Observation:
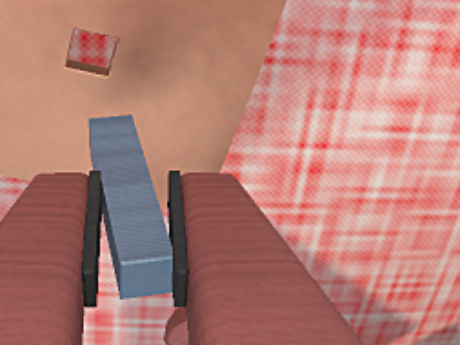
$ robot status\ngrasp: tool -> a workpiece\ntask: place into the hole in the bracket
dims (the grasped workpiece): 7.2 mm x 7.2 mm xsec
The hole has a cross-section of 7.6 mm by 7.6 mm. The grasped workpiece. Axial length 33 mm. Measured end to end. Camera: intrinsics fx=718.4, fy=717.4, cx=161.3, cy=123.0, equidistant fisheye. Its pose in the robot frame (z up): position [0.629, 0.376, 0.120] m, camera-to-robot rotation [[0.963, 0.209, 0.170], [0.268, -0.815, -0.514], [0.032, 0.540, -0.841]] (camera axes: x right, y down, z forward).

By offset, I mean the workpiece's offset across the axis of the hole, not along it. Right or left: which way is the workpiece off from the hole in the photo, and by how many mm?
Right, 4.3 mm

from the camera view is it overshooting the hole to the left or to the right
to the right

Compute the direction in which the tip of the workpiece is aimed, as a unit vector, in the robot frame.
[-0.17, -0.01, -0.98]

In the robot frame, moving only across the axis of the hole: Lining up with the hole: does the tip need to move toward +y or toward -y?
+y

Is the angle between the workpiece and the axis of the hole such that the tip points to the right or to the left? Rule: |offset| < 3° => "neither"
left

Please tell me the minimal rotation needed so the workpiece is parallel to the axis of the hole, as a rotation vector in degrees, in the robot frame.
[1, -10, 0]

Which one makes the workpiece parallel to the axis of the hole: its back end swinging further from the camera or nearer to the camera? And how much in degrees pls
1° nearer

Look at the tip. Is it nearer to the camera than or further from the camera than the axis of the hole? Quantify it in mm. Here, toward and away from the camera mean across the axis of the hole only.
9.4 mm further

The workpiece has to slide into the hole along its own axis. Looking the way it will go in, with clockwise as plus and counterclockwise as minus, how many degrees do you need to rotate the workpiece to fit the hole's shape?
+14°

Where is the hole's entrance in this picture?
(91, 53)

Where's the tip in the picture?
(110, 133)

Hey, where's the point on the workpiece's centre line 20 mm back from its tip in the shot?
(130, 212)

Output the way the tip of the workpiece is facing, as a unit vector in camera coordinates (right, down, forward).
[-0.20, -0.56, 0.80]

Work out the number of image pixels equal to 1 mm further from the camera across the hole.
5.2

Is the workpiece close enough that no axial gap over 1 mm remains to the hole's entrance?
no

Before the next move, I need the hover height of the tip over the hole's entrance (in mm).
10.2

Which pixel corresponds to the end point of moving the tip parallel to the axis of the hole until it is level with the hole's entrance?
(111, 102)
